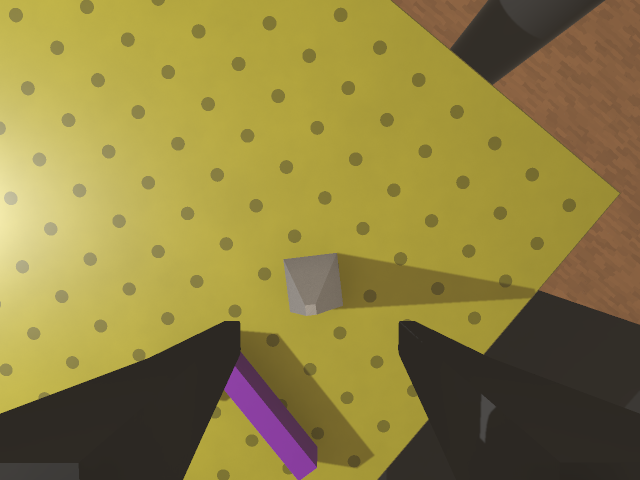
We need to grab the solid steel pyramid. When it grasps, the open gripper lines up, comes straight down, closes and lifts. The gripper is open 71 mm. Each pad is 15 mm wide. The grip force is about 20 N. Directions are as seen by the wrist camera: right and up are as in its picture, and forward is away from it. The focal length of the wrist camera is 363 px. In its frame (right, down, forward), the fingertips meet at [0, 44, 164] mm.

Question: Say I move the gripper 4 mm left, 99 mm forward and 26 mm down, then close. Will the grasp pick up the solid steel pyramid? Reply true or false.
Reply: false

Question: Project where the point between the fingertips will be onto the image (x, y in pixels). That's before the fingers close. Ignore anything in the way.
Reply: [314, 336]
